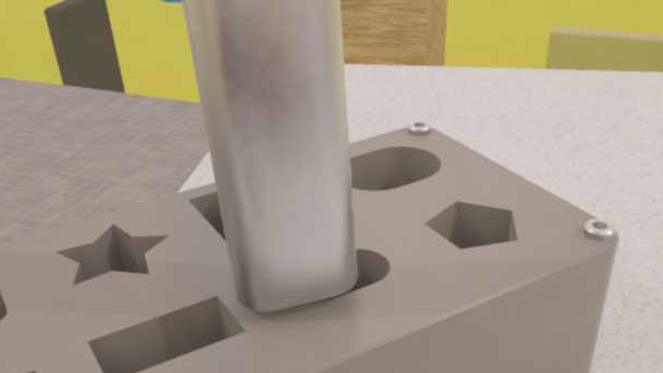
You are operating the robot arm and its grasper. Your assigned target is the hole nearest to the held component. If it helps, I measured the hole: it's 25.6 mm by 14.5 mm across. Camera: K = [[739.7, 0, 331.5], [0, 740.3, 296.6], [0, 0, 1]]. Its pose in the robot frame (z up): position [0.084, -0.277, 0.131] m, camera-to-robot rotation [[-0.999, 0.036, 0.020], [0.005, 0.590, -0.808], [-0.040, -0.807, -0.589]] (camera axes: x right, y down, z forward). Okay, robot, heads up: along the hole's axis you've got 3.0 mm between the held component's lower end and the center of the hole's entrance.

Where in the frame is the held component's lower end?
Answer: (297, 284)
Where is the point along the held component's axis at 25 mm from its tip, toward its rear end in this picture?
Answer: (283, 172)
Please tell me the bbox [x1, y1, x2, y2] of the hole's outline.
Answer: [277, 249, 390, 304]
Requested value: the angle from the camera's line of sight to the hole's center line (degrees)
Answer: 55.6
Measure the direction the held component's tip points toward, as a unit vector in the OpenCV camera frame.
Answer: [0.07, 0.81, 0.58]
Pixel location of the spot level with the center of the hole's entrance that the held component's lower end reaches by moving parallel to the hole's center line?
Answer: (298, 295)
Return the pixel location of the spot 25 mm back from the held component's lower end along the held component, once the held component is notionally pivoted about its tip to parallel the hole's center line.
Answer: (287, 172)
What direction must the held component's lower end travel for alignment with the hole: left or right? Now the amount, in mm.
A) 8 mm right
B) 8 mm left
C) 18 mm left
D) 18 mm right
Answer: A
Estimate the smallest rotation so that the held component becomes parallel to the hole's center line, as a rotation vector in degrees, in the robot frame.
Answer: [0, -2, 0]
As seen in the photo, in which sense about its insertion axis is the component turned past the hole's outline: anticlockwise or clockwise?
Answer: clockwise
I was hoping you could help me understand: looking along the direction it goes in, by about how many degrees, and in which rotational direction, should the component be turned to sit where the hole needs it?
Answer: 13.2° counterclockwise
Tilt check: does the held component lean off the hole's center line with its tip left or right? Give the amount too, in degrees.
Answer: 1.9° right
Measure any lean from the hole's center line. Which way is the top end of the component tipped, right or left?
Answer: It's tipped left.
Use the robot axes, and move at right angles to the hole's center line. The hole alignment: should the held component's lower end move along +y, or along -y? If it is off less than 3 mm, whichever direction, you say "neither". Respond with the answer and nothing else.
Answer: -y
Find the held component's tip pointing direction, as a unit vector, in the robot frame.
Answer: [-0.03, 0.01, -1.00]
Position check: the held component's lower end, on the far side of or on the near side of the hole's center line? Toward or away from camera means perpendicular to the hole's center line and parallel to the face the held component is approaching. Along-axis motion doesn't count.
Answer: Near side
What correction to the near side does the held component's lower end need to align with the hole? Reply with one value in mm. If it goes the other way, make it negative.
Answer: -7
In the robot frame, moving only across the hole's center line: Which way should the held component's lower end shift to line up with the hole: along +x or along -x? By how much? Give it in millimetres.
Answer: 8 mm -x
